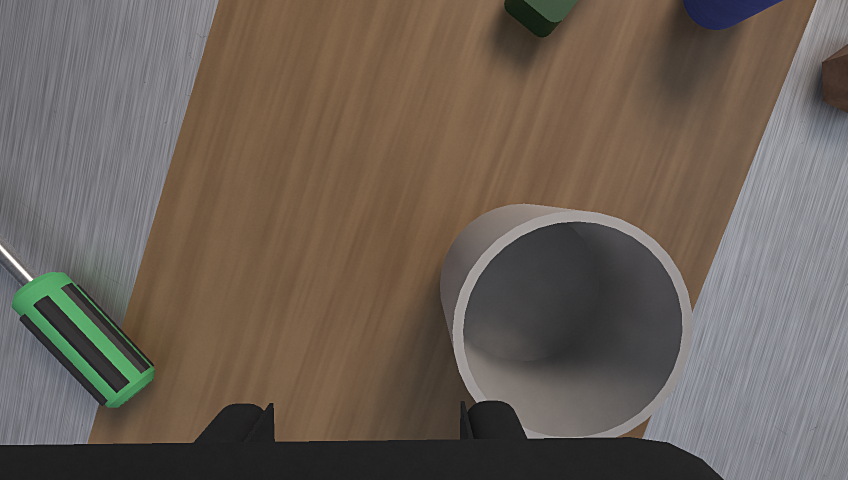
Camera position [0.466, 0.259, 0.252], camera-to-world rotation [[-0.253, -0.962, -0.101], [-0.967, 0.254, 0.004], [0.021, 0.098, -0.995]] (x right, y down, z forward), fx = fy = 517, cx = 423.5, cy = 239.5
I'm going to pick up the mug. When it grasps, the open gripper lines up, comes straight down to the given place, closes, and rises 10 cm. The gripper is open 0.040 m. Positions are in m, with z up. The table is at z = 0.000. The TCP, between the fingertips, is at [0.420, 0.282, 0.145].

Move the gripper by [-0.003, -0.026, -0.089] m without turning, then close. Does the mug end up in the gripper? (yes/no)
yes

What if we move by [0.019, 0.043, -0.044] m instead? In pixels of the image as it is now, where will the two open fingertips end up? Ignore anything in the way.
[156, 333] and [291, 332]

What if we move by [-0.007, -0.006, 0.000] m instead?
[311, 447] and [495, 445]

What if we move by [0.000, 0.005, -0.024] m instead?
[281, 387] and [434, 385]
